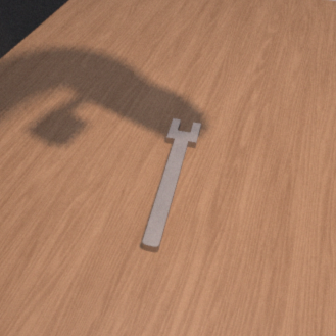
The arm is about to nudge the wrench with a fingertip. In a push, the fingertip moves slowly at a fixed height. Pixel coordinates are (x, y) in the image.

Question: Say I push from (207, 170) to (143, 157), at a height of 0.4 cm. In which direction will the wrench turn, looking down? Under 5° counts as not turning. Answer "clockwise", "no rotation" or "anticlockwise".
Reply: anticlockwise
